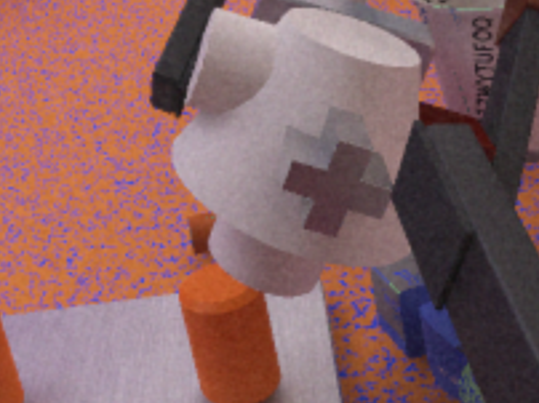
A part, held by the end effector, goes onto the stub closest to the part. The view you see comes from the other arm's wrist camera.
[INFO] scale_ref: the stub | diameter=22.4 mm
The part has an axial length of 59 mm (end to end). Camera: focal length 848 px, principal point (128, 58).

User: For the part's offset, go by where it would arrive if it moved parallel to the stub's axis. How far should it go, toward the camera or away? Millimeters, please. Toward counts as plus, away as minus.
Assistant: -15.7 mm
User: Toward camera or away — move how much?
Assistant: 15.7 mm away from the camera.
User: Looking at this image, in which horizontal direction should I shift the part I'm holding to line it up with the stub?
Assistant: To the left.
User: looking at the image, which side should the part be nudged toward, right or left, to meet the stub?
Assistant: left
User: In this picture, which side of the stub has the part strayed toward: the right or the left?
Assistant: It has strayed toward the right.
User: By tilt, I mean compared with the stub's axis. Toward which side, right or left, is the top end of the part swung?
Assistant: right
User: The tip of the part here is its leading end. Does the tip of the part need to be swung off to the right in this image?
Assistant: Yes.
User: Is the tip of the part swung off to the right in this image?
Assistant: No.
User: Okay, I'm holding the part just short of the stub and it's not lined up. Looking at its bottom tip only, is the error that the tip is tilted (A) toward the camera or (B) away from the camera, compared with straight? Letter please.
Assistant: B
